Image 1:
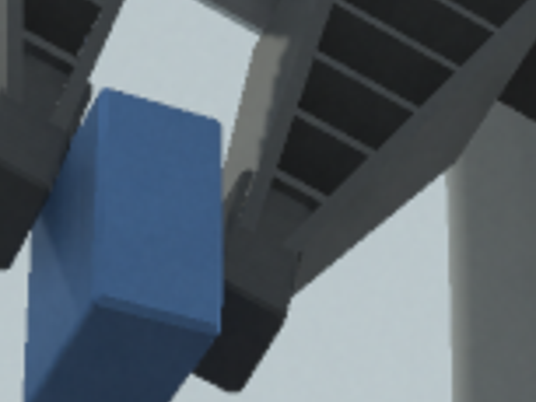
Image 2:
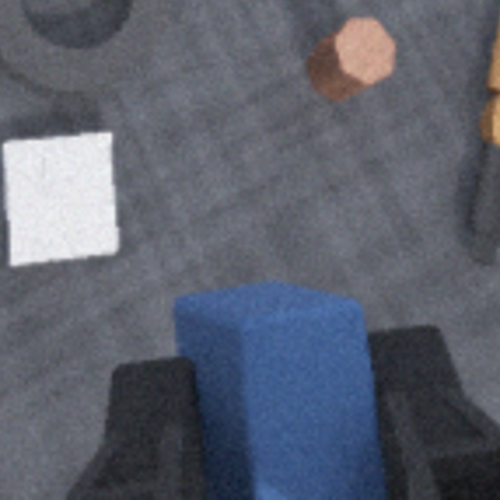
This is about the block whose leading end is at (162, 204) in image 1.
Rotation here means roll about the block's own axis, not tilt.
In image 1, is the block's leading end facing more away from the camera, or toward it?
toward
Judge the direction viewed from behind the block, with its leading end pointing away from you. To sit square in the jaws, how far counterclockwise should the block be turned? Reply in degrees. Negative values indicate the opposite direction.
17
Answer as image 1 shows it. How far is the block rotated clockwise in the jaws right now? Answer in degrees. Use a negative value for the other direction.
-17
